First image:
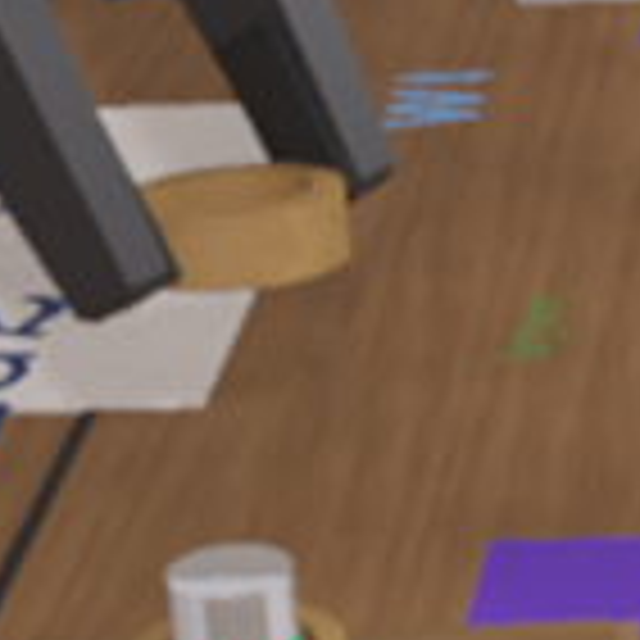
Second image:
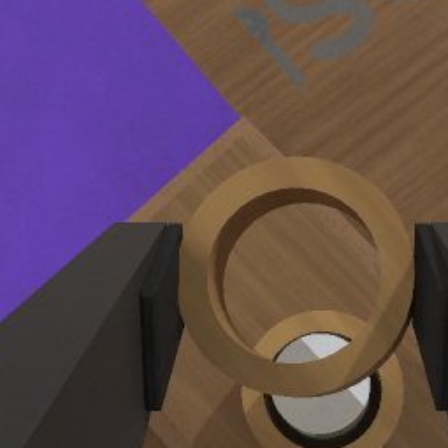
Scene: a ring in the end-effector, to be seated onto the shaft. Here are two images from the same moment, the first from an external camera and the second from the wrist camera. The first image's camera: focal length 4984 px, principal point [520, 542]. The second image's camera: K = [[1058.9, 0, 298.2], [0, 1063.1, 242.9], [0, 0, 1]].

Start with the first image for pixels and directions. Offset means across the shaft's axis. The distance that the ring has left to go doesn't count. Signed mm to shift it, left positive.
5 mm
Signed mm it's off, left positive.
-5 mm
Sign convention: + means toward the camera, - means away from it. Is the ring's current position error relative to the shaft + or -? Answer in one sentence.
The error is +.
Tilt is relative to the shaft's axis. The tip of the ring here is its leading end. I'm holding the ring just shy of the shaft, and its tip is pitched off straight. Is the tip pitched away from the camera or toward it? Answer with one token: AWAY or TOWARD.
TOWARD
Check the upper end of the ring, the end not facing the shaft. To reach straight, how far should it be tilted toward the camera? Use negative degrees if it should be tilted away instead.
7°
